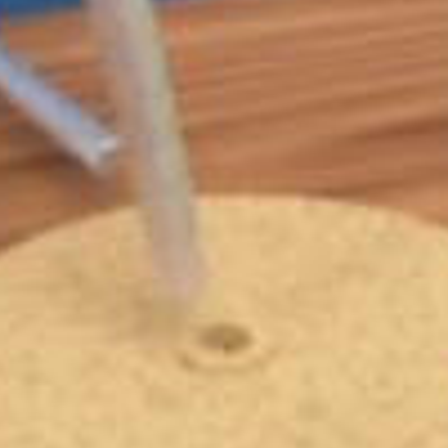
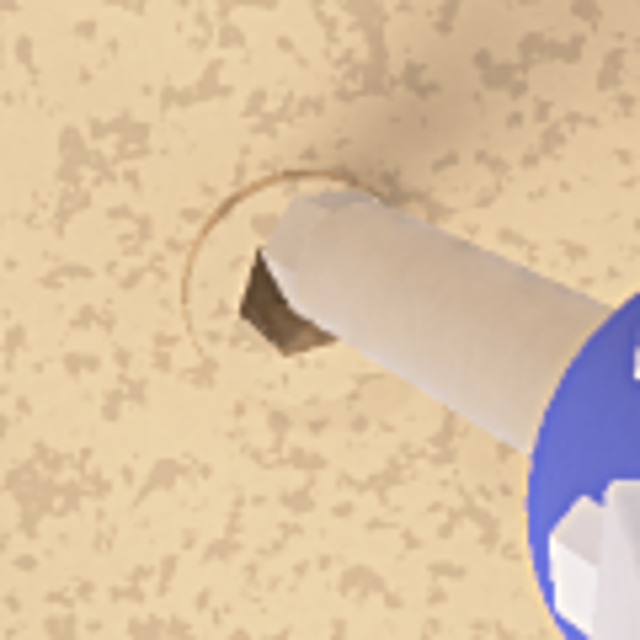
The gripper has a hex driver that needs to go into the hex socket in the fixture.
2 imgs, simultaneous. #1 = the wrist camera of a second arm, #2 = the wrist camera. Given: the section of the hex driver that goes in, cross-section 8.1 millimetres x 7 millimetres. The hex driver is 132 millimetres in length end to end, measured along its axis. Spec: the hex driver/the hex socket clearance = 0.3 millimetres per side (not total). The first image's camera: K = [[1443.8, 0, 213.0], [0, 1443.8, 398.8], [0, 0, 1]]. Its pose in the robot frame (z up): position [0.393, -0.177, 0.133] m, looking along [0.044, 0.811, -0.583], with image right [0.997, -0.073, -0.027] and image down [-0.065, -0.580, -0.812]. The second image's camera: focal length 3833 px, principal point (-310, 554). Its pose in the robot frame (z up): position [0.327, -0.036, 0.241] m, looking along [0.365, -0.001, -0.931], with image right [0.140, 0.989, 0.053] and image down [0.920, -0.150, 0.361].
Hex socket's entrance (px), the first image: (224, 338)
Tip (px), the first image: (186, 291)
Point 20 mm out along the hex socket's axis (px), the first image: (221, 220)
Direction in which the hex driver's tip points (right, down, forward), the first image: [0.19, 0.81, 0.55]
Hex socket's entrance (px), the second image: (305, 293)
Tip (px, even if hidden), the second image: (324, 250)
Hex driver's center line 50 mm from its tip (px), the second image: (571, 382)
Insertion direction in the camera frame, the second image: [-0.05, -0.36, 0.93]
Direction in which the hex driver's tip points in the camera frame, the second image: [-0.07, -0.20, 0.98]
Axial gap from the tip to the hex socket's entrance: 8.7 mm
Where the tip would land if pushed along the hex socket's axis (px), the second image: (295, 210)
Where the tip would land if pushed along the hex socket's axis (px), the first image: (188, 341)
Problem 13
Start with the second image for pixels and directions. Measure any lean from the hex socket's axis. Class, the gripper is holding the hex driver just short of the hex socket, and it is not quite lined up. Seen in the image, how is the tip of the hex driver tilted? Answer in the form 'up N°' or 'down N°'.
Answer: down 9°
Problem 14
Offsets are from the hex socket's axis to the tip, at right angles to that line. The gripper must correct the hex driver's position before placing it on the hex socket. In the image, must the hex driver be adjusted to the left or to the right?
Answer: To the right
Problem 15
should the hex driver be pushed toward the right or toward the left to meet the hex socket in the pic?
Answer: toward the right
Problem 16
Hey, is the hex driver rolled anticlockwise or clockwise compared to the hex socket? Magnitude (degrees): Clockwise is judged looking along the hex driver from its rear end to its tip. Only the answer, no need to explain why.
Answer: Clockwise, 16°
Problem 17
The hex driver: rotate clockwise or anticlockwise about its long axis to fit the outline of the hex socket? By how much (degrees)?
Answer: Anticlockwise, 16°
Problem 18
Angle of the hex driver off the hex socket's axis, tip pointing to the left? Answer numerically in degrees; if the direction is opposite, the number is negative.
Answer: +1
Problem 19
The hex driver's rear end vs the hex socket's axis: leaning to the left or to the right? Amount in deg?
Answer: Right, 1°
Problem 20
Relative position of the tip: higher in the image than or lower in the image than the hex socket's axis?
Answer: Higher
